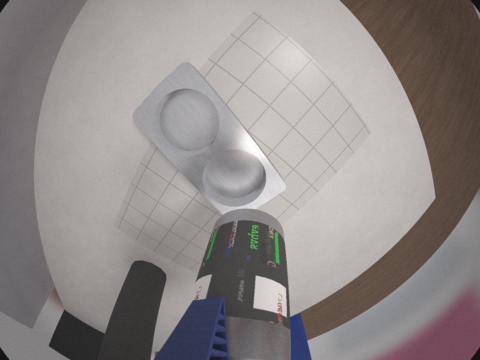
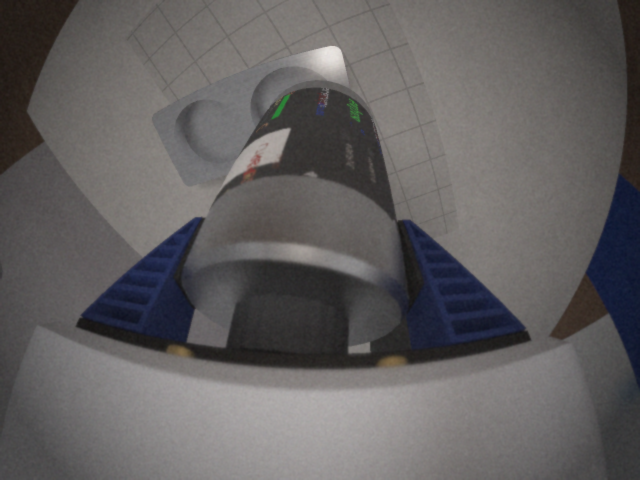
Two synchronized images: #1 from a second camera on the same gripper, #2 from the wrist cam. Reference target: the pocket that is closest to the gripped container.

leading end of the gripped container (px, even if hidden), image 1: [248, 235]
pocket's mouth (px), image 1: [234, 180]
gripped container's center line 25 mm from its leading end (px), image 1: [245, 258]
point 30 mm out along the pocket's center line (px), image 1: [234, 194]
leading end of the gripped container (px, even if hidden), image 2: [319, 131]
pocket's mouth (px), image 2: [293, 109]
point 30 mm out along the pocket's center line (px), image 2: [287, 118]
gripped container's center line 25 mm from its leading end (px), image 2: [315, 154]
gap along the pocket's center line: 64.9 mm
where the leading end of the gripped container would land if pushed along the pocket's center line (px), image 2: [322, 107]
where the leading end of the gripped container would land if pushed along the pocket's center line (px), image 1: [244, 196]
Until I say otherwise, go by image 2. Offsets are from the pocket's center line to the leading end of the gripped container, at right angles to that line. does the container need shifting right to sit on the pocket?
no
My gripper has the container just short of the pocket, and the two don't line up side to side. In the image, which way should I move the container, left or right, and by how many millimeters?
Left, 22.9 mm
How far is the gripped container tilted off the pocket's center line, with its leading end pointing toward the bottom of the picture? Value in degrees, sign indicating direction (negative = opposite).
-9
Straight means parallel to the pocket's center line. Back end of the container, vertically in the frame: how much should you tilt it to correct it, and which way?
9°, up
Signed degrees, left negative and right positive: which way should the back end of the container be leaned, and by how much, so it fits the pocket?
+2°
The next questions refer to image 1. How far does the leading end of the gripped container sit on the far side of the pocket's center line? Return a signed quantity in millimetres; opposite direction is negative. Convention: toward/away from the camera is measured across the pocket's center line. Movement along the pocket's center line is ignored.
+20.9
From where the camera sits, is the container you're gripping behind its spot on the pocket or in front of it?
Behind
